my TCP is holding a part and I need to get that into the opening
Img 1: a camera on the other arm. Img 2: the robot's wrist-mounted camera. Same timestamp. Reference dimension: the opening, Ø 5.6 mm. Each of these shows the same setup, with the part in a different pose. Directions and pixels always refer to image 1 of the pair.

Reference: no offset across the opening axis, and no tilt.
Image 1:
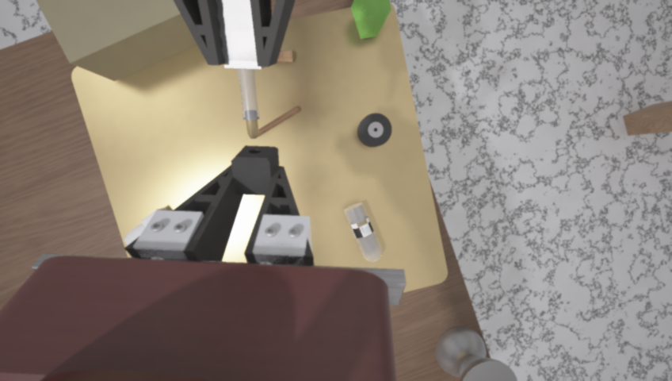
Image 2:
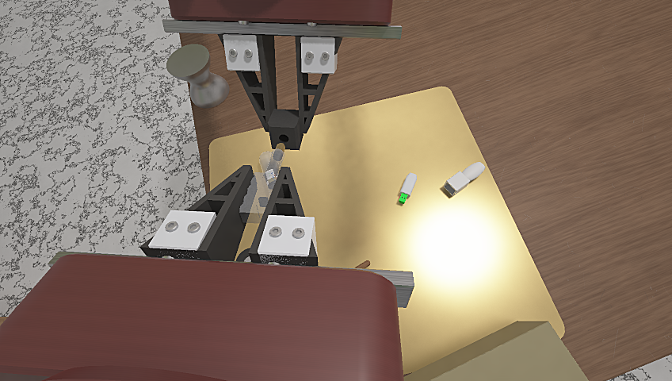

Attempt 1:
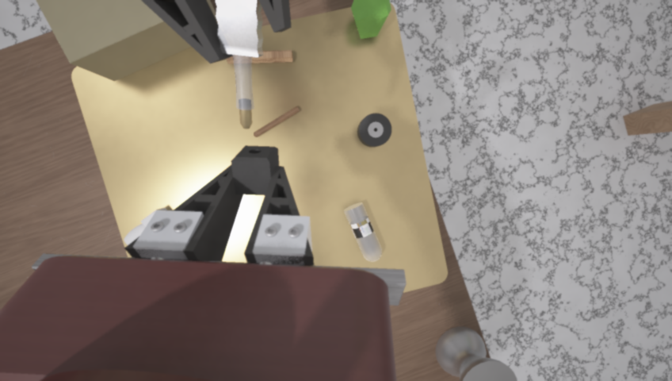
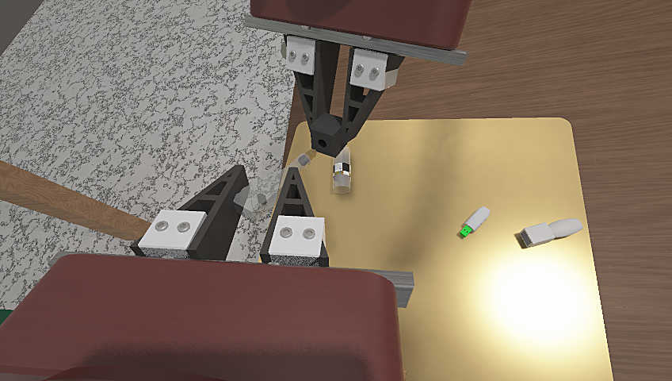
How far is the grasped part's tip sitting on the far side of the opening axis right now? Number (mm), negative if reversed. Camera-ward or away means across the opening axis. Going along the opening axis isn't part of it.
-2.1
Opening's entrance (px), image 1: (255, 151)
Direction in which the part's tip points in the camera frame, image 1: [-0.10, 0.85, 0.51]

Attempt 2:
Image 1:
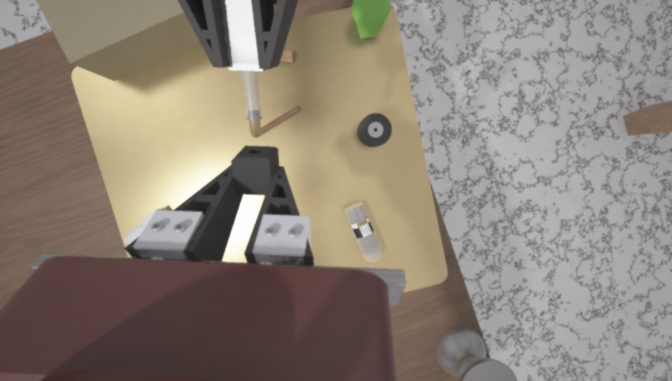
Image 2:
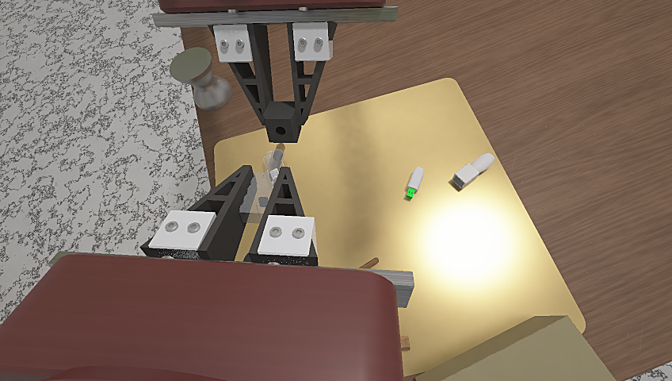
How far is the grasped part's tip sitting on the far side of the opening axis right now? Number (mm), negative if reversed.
5.8
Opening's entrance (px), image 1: (255, 151)
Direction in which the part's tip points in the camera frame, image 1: [-0.02, 0.88, 0.47]

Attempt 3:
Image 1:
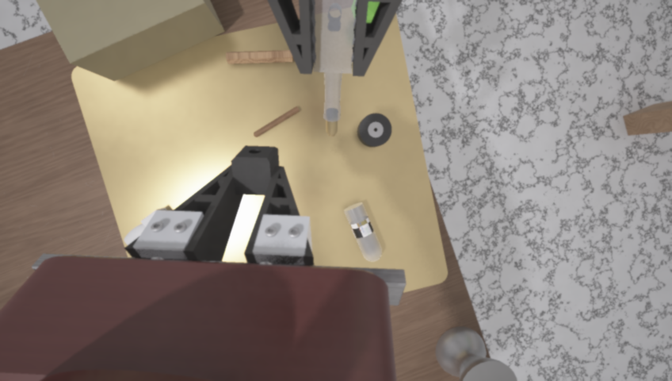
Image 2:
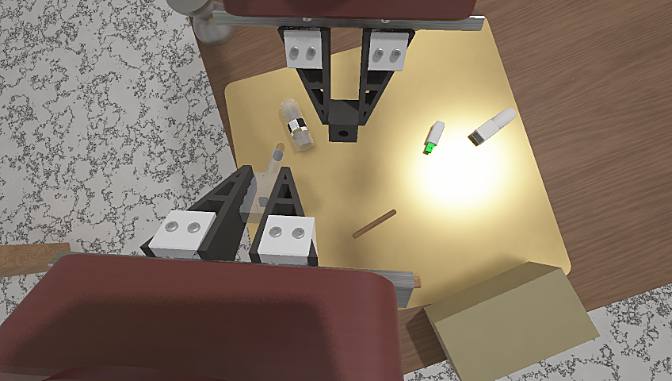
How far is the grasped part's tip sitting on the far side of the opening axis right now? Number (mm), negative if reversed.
-5.0
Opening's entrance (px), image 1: (255, 151)
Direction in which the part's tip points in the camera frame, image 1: [-0.03, 0.72, 0.69]

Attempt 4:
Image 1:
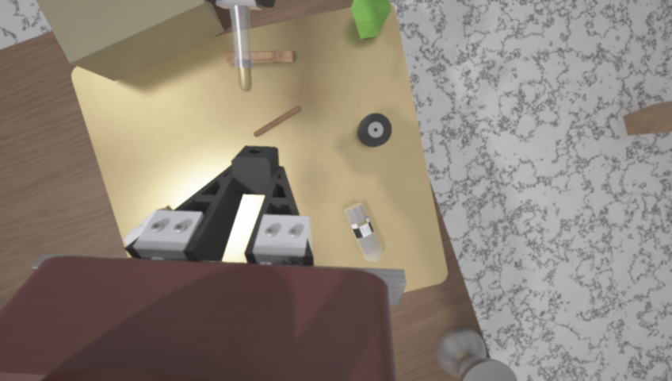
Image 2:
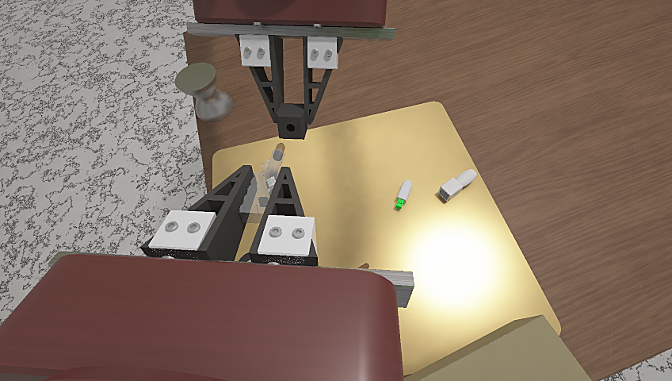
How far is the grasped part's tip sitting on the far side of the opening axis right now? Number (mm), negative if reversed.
-2.9
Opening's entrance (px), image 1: (255, 151)
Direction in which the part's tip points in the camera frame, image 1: [-0.04, 0.92, 0.39]

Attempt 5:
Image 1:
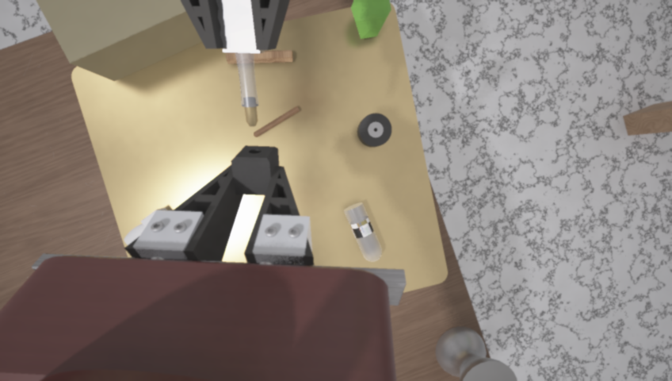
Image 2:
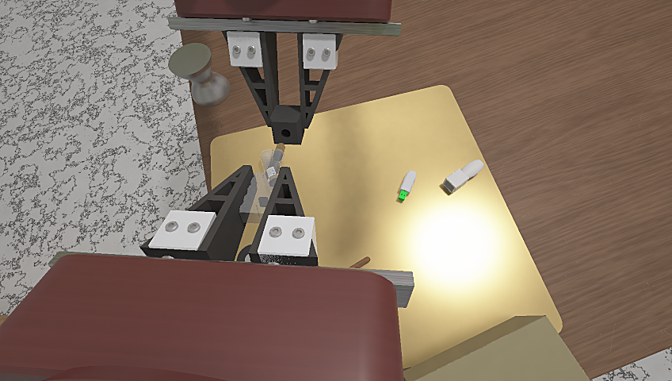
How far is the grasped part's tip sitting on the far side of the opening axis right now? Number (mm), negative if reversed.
-0.1
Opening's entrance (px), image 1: (255, 151)
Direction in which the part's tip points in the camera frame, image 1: [-0.02, 0.88, 0.47]
